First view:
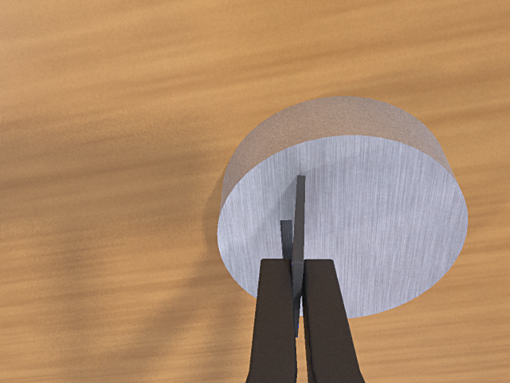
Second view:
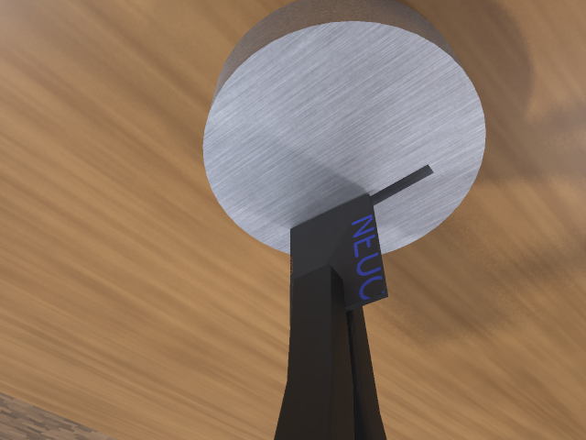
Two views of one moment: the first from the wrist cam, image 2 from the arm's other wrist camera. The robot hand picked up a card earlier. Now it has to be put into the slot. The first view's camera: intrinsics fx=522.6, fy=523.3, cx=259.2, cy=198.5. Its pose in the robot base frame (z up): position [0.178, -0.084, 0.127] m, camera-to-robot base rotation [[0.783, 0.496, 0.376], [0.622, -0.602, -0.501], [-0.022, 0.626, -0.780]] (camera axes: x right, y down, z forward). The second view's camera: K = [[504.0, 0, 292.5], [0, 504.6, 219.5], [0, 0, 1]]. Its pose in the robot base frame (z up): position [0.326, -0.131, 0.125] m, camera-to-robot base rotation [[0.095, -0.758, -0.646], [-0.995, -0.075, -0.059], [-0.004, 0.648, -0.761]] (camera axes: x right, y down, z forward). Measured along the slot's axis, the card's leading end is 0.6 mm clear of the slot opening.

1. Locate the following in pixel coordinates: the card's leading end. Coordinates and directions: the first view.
(298, 212)
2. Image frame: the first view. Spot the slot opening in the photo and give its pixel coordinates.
(287, 253)
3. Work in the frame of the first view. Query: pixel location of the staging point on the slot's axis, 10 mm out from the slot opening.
(288, 279)
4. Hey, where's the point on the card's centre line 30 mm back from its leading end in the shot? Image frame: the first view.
(296, 295)
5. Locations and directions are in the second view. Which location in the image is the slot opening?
(387, 192)
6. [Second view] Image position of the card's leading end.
(330, 213)
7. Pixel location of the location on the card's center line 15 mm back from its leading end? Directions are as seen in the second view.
(333, 255)
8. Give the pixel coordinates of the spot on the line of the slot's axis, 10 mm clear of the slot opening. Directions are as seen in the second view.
(393, 217)
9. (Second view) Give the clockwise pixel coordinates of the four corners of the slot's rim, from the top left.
(343, 211), (428, 164), (434, 172), (350, 218)
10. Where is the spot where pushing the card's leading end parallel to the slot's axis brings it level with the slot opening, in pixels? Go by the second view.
(329, 212)
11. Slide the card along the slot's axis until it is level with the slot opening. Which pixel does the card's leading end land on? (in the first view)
(298, 210)
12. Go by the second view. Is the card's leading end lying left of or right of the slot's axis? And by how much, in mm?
left, 15.7 mm
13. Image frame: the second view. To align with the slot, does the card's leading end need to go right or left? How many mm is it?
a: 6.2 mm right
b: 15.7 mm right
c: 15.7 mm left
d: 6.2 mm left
b
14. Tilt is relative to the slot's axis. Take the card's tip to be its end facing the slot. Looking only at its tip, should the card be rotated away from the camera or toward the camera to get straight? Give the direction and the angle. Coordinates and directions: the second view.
Away from the camera, 4°
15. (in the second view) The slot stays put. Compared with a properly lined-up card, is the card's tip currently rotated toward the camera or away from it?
The tip is rotated 4° toward the camera.
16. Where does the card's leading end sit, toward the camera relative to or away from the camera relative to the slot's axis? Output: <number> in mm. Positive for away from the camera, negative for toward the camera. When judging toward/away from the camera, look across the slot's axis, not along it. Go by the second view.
3.6
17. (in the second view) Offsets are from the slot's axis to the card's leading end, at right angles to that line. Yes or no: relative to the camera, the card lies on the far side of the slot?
Yes
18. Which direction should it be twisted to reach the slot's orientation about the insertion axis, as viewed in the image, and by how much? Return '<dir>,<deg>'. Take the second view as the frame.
counterclockwise,5
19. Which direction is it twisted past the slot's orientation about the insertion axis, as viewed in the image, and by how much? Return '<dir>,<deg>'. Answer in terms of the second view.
clockwise,5
